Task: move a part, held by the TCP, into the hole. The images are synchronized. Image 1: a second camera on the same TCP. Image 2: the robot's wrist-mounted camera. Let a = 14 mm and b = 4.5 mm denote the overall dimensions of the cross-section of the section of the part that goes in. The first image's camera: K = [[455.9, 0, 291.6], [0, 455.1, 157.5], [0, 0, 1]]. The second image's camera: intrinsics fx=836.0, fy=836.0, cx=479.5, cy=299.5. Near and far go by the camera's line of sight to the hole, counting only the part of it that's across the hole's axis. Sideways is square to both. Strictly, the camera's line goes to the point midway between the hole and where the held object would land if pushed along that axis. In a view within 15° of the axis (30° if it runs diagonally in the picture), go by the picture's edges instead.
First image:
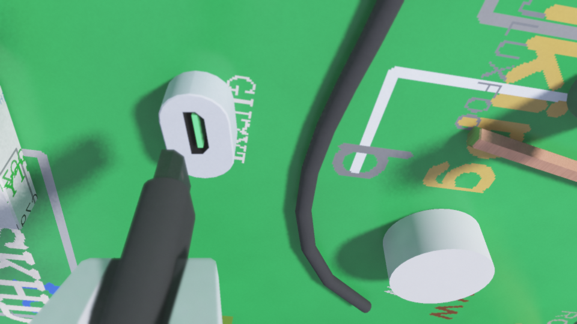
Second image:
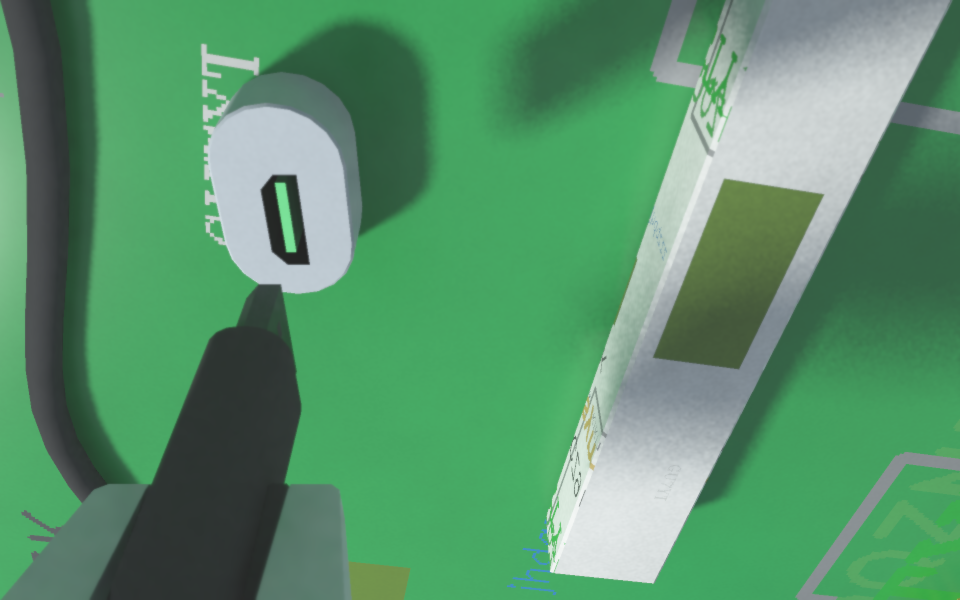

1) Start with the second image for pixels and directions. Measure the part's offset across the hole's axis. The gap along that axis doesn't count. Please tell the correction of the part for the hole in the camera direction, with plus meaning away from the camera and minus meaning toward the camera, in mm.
-3.7 mm
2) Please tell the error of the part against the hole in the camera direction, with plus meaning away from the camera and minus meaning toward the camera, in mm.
+3.7 mm
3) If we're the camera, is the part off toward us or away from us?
away from us
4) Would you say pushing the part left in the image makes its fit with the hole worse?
No
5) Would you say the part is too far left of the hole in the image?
No
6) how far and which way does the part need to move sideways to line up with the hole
2.6 mm left
